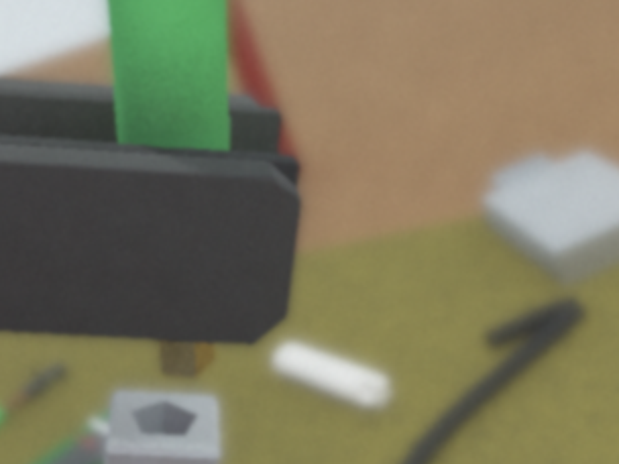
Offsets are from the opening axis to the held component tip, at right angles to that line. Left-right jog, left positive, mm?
1.2 mm
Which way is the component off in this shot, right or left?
It's off to the right.
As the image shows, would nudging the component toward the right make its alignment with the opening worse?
Yes
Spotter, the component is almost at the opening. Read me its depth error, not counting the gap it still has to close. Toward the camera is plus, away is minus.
-1.6 mm
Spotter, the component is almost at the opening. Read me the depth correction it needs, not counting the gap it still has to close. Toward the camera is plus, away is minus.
+1.6 mm
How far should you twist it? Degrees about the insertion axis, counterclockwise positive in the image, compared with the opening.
+15
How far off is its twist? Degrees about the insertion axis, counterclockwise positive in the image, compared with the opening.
-15
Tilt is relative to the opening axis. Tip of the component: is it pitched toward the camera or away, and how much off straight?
Away, 9°
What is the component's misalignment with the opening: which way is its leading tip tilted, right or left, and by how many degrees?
Right, 6 degrees
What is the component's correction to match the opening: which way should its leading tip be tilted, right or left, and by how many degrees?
Left, 6 degrees
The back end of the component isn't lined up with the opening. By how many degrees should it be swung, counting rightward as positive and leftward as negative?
+6°
